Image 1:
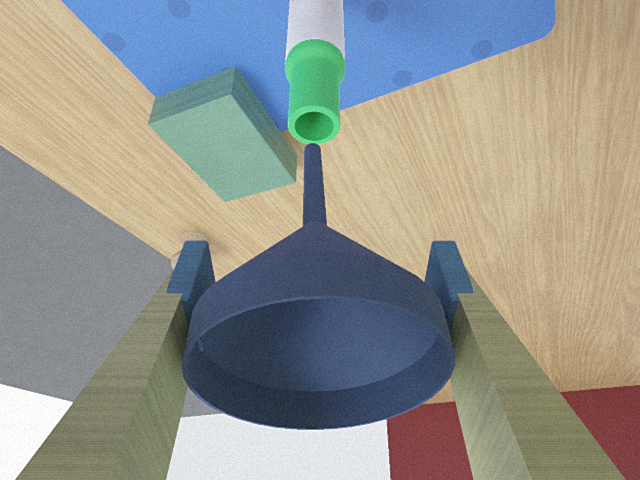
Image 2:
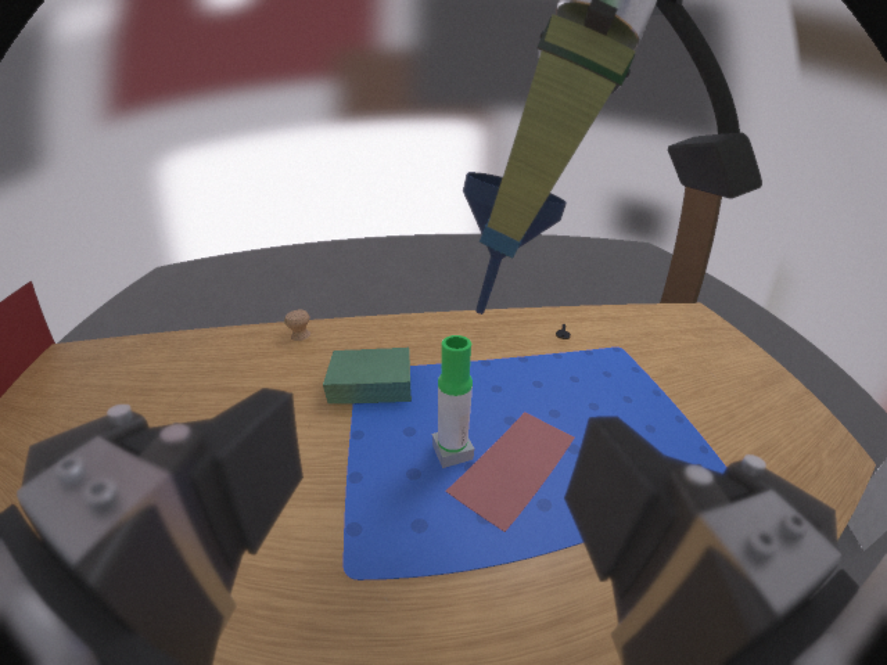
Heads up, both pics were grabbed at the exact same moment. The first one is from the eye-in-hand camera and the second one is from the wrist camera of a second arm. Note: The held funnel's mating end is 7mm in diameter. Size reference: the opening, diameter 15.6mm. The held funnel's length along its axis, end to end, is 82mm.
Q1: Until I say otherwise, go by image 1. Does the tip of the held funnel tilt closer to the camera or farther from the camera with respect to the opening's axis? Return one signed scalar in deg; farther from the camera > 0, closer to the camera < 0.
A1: +12
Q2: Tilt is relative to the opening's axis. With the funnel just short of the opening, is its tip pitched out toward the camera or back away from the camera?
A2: Back away from the camera
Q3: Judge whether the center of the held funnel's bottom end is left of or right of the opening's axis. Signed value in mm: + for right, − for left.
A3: -0.4
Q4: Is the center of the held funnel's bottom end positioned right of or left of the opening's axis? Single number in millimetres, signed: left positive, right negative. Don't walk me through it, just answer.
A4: +0.4
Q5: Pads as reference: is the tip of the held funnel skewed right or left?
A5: Left
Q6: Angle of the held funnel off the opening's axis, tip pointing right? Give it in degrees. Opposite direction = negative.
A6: -2
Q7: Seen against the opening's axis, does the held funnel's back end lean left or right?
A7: Right
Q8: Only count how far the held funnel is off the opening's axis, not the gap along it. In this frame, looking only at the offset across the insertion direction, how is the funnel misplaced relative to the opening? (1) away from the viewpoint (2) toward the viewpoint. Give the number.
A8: 2
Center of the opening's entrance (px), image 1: (314, 126)
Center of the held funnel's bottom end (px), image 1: (312, 149)
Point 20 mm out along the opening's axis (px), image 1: (313, 165)
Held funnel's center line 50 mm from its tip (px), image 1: (315, 261)
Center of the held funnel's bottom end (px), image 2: (479, 311)
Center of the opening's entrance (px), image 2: (456, 342)
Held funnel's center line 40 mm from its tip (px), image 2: (497, 255)
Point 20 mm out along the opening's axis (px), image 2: (457, 316)
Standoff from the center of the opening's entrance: 26.2 mm
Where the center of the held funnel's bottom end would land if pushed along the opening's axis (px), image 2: (477, 346)
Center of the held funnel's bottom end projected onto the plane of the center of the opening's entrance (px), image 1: (313, 96)
